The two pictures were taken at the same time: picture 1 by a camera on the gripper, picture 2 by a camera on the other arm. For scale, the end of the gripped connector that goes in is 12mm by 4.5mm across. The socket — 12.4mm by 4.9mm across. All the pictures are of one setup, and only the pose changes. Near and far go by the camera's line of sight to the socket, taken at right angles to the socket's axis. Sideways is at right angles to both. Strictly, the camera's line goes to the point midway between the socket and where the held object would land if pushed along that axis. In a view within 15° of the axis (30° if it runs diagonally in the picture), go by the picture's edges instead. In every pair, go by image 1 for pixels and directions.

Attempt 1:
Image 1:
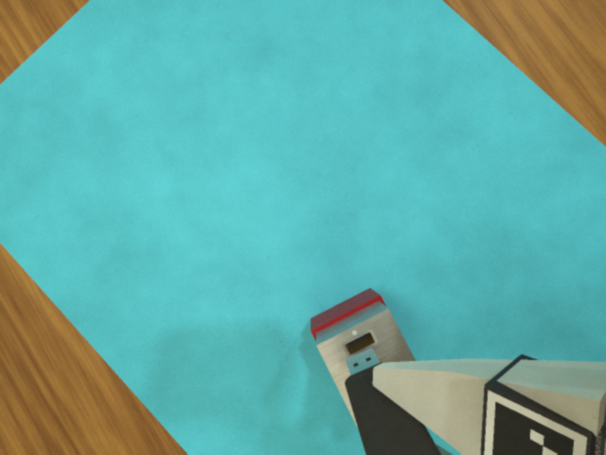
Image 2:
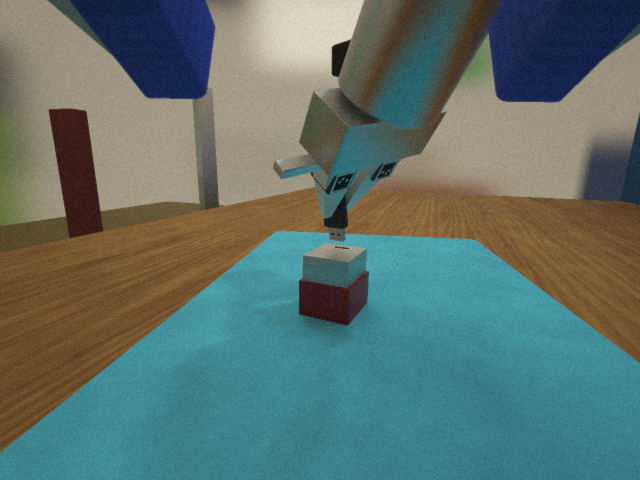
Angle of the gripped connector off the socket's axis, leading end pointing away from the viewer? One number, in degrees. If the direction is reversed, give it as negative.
-16
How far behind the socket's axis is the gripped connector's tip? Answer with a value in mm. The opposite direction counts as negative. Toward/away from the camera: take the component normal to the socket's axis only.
3
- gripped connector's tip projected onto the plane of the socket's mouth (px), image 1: (357, 351)
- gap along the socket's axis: 7 mm

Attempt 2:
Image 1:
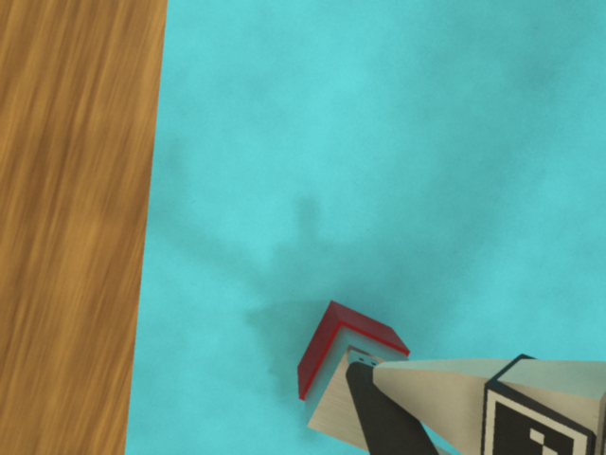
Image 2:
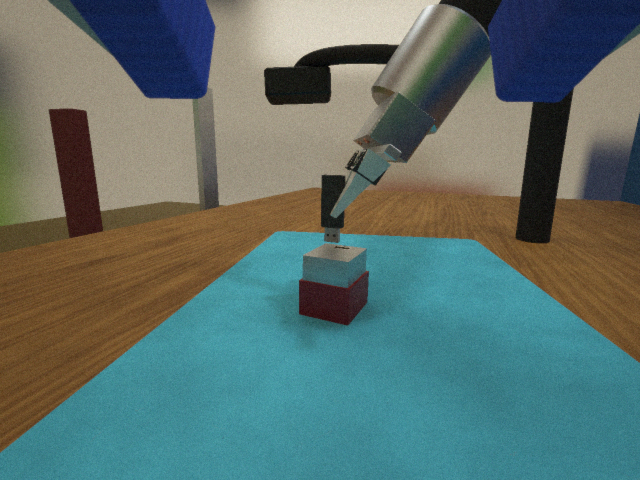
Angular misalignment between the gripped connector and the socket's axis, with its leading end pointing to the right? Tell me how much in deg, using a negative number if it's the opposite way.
0
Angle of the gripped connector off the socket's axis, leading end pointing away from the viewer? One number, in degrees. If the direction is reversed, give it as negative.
0
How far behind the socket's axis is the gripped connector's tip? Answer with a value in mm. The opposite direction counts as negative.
-12
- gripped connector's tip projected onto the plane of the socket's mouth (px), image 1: (360, 355)
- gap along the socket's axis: 3 mm

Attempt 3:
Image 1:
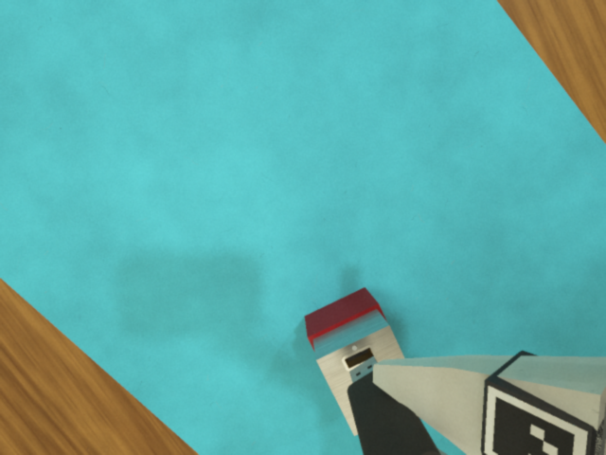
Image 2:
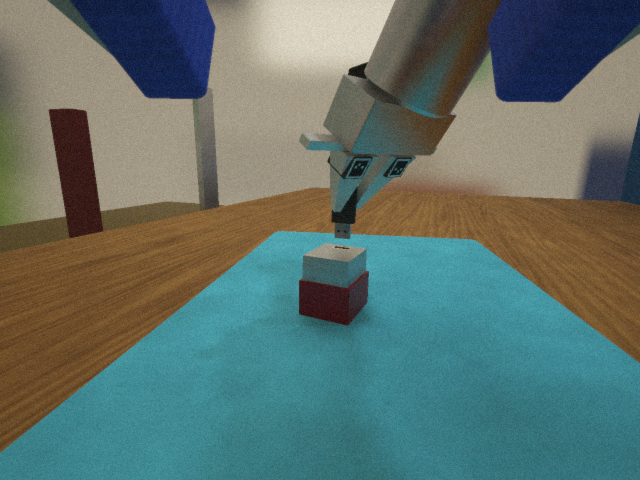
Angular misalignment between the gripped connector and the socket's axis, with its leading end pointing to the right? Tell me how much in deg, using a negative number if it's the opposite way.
1
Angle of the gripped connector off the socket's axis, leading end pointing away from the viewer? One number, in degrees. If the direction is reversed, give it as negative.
5
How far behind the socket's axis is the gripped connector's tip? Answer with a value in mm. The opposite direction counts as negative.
0
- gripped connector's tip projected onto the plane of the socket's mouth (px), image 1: (359, 357)
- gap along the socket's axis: 8 mm

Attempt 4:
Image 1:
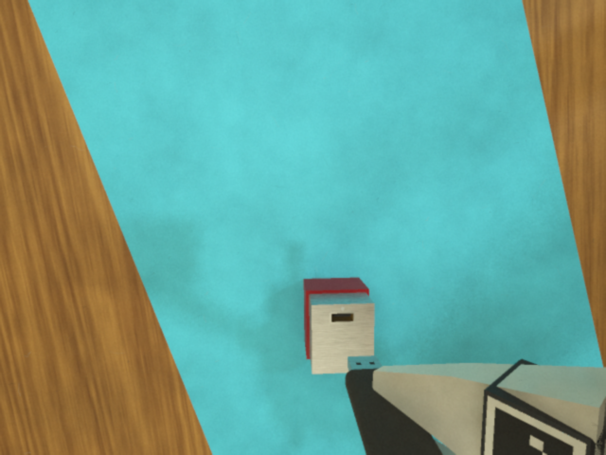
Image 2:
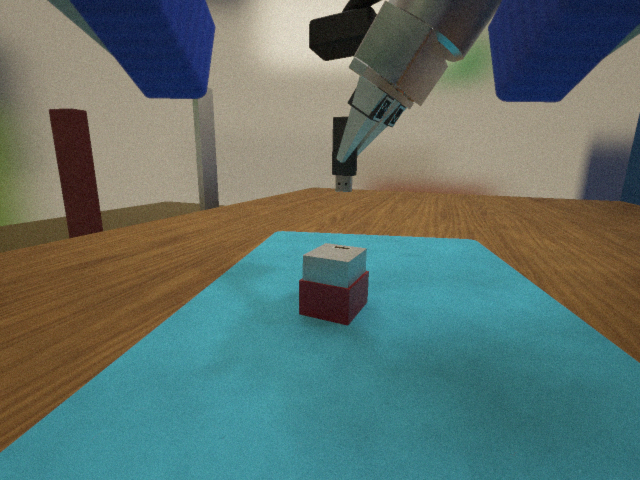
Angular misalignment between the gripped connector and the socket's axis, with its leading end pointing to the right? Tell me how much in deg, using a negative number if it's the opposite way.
0
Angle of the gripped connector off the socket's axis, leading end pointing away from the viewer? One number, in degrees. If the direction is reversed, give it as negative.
0
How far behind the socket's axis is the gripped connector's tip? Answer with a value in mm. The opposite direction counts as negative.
0
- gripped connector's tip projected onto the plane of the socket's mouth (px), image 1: (342, 317)
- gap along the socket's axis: 44 mm

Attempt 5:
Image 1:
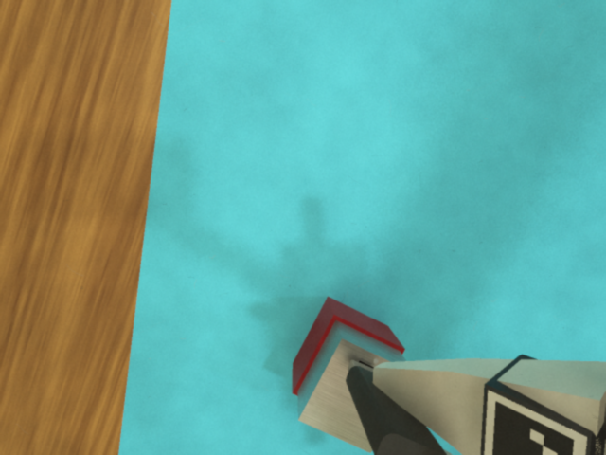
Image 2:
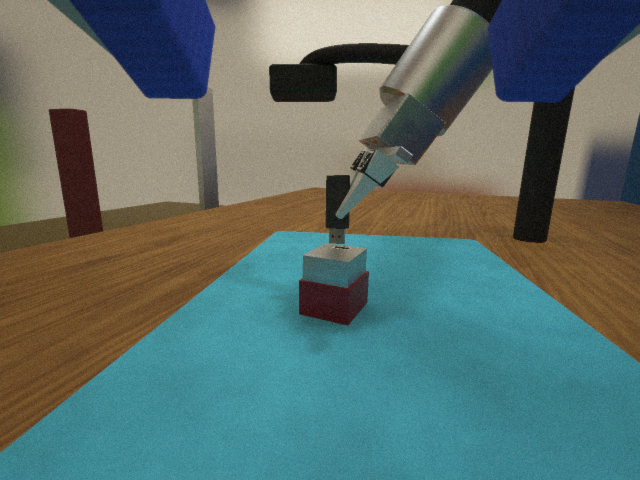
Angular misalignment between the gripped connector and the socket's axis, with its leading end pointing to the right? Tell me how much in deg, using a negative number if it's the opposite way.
-4
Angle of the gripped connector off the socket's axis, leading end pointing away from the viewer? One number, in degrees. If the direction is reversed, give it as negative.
9
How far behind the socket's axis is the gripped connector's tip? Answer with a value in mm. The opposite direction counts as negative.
-4
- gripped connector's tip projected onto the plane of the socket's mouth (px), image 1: (361, 366)
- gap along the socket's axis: 3 mm

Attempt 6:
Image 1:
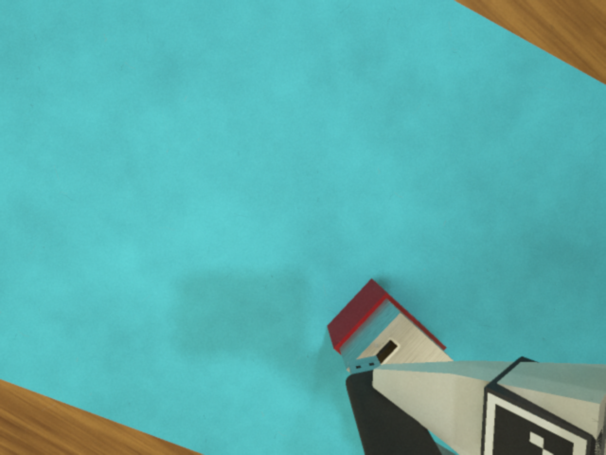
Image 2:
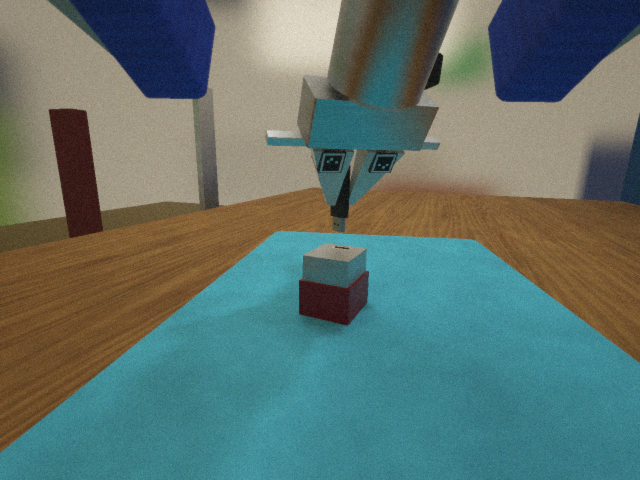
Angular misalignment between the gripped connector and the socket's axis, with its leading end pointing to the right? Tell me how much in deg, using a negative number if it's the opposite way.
0
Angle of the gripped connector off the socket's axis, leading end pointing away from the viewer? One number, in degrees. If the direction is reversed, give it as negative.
1
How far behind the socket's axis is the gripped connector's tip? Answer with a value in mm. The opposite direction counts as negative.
-7
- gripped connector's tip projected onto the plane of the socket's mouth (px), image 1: (356, 349)
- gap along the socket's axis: 11 mm
